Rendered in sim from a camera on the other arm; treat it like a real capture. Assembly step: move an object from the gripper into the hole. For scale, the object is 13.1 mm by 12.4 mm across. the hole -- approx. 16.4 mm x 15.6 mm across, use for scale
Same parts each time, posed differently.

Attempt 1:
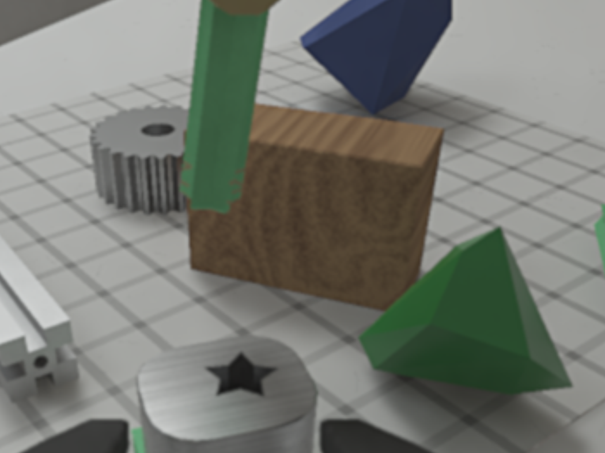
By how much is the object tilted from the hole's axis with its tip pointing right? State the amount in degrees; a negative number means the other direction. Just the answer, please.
-9
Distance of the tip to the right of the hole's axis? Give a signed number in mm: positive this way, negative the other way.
-6.1
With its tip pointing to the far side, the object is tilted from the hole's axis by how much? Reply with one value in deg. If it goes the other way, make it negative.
-2
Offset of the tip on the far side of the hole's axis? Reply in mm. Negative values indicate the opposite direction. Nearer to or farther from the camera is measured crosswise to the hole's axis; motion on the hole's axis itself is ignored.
24.2
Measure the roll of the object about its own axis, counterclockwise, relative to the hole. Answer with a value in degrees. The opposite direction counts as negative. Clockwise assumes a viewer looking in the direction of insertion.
2
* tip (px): (209, 202)
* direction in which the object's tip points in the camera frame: [-0.13, 0.78, 0.62]
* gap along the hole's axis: 28.0 mm

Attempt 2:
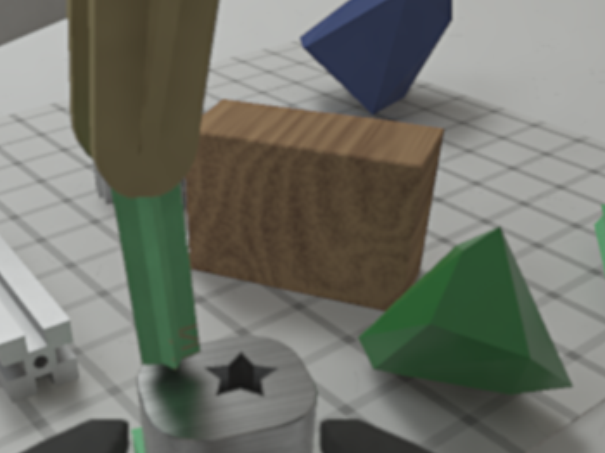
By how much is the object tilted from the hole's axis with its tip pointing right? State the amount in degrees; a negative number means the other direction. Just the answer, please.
4
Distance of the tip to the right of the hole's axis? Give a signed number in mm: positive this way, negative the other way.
-15.0
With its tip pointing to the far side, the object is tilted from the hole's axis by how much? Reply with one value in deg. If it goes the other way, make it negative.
-7
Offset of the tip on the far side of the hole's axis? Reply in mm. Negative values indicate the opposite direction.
4.4
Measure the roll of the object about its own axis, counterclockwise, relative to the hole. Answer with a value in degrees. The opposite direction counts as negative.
-19
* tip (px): (169, 357)
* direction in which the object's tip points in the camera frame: [0.10, 0.83, 0.55]
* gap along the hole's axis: 2.3 mm

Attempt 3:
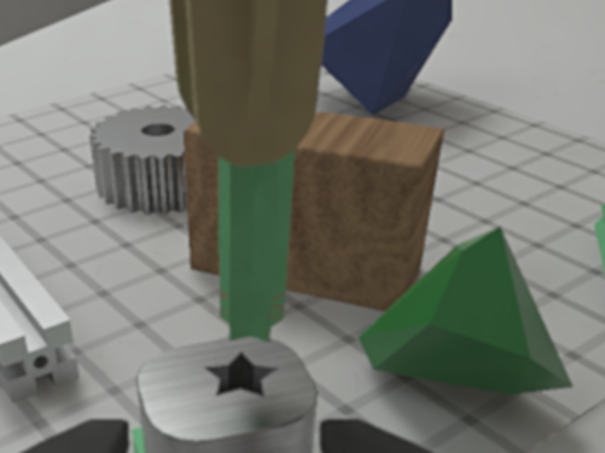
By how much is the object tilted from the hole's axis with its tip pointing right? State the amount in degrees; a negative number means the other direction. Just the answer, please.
-1
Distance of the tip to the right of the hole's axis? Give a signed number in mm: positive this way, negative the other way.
2.1
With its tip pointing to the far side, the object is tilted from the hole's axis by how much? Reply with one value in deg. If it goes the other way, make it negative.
3
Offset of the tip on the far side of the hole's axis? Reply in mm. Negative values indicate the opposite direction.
-0.7
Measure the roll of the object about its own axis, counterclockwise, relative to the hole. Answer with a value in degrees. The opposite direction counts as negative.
-2
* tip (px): (250, 328)
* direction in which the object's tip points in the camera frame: [0.01, 0.73, 0.68]
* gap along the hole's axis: 12.9 mm

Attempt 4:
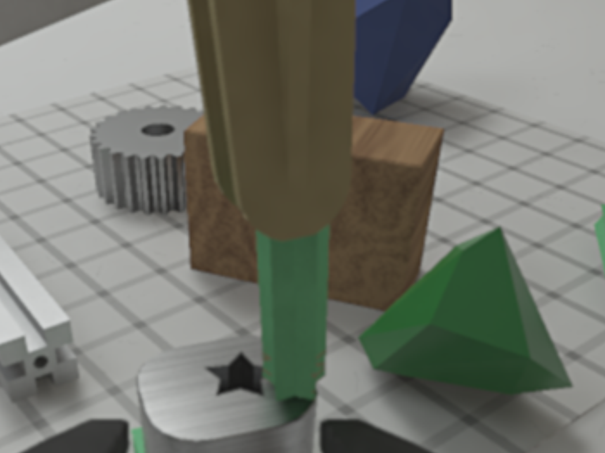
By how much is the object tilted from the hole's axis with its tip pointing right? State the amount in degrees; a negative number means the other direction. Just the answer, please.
3
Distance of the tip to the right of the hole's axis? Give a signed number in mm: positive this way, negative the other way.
11.4
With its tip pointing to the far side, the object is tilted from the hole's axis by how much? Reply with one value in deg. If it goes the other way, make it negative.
2
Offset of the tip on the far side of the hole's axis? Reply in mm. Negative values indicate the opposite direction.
-3.6
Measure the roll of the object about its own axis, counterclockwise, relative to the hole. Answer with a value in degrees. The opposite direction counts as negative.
0
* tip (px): (294, 386)
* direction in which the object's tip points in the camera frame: [0.08, 0.74, 0.66]
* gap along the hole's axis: 0.4 mm

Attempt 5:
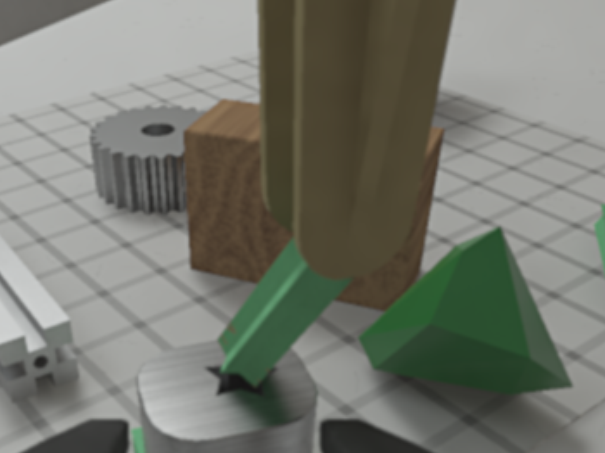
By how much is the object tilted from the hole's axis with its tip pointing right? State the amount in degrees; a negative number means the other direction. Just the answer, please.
-25
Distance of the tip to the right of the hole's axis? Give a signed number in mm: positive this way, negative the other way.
0.0
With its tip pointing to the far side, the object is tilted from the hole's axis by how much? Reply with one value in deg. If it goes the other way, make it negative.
18
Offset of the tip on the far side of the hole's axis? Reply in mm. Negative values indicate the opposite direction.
1.7
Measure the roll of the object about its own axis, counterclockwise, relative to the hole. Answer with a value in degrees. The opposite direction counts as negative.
-5
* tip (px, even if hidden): (240, 361)
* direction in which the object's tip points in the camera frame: [-0.40, 0.47, 0.79]
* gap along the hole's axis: 2.5 mm
